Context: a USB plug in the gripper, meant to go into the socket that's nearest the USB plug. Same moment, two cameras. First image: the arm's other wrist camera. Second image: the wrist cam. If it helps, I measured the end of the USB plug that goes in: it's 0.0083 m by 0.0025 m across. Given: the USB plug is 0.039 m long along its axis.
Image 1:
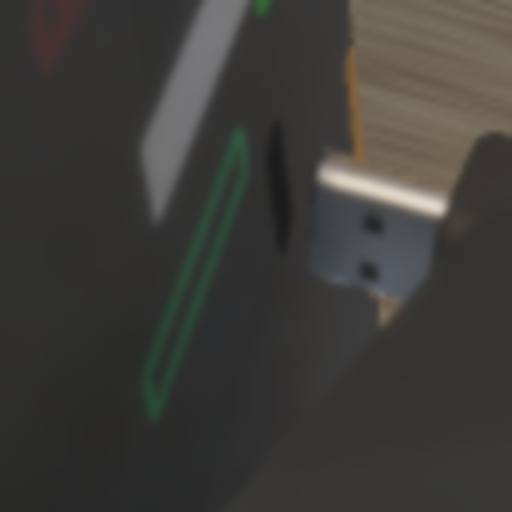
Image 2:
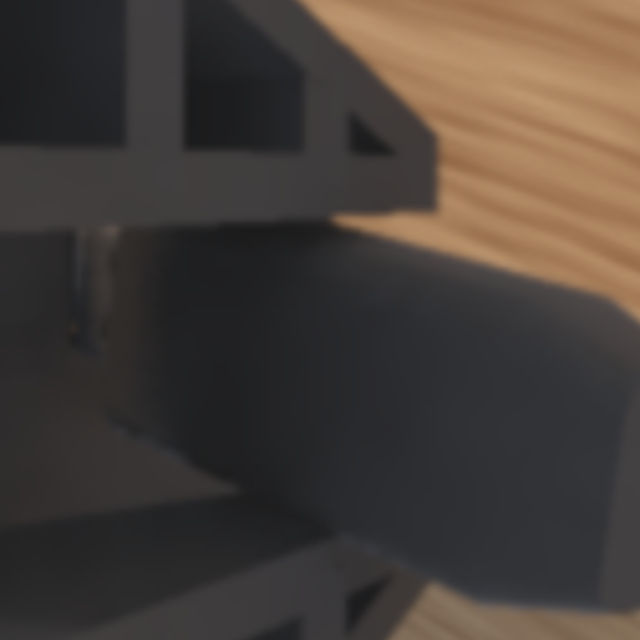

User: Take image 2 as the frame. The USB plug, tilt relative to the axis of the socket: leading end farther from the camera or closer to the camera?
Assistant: farther
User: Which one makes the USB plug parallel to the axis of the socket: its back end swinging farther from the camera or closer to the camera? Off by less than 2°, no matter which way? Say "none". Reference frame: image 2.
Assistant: farther
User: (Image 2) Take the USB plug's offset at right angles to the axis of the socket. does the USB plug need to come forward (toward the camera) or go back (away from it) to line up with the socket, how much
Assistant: back, 1 mm
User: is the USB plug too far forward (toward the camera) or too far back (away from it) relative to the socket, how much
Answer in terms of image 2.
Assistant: too far forward, 1 mm
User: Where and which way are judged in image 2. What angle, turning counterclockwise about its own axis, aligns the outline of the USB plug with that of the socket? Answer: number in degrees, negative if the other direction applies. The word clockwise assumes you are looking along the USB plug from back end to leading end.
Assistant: +1
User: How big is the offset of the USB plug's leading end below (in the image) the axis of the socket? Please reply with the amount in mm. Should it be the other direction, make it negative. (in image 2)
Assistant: 0
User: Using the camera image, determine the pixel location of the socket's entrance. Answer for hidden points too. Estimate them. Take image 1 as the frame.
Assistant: [279, 188]
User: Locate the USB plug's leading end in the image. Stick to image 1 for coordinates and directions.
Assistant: [316, 212]
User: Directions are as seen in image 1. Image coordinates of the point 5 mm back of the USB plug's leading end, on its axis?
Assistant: [411, 240]
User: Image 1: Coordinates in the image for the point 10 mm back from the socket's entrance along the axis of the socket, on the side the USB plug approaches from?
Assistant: [476, 208]
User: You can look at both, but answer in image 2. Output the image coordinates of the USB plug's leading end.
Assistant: [97, 282]
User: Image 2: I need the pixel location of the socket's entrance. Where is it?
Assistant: [89, 276]
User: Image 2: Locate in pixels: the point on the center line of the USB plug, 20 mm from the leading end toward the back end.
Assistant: [332, 369]
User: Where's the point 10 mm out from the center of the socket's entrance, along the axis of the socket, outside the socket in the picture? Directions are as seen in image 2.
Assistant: [213, 290]
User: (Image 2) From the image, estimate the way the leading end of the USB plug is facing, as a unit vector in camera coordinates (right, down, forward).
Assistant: [-0.65, -0.18, 0.73]
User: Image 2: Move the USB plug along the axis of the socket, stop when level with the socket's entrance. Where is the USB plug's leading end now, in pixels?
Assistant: [71, 279]
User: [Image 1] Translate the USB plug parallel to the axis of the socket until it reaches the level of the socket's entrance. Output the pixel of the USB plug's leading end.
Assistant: [273, 208]
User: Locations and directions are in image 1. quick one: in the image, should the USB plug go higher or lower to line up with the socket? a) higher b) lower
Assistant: a
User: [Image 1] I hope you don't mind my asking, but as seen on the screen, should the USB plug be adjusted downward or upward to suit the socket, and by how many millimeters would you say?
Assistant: Upward, 1 mm
